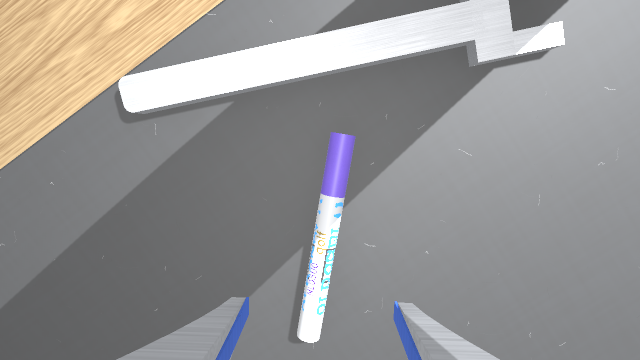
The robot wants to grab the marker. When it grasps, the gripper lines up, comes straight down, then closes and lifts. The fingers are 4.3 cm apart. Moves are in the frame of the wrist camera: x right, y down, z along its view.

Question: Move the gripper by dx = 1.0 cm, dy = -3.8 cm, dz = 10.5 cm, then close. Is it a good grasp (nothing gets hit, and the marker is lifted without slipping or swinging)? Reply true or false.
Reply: false
